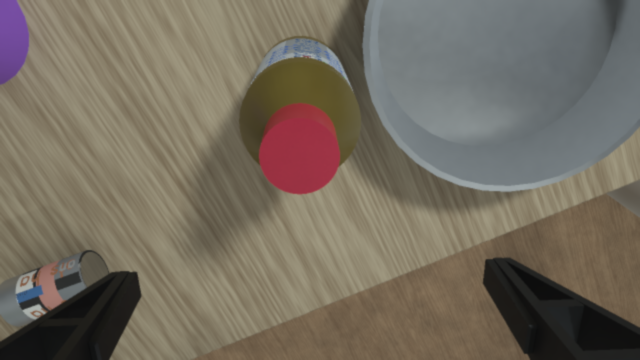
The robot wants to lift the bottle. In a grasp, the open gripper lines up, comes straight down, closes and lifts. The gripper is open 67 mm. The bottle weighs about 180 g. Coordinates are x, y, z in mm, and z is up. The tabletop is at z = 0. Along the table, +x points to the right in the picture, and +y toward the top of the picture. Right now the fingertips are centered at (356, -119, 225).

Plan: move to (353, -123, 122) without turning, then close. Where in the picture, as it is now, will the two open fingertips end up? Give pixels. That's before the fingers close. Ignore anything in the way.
(213, 141) and (387, 136)

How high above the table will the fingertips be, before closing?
122 mm

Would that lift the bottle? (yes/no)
yes
